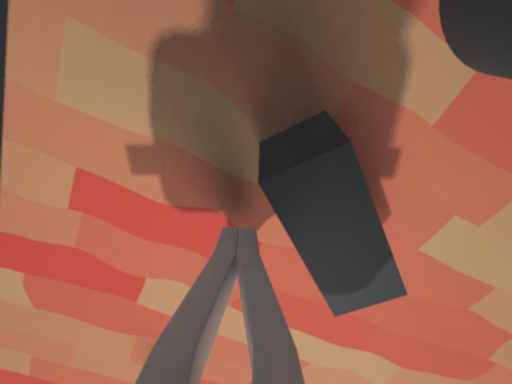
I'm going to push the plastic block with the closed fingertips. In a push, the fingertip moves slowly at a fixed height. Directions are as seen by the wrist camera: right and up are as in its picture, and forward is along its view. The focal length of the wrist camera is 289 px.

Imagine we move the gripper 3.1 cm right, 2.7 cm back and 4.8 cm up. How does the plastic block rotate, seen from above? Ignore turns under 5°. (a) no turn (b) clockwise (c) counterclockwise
b

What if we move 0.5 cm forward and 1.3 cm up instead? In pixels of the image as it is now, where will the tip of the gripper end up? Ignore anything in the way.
[240, 214]

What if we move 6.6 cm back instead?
[225, 280]
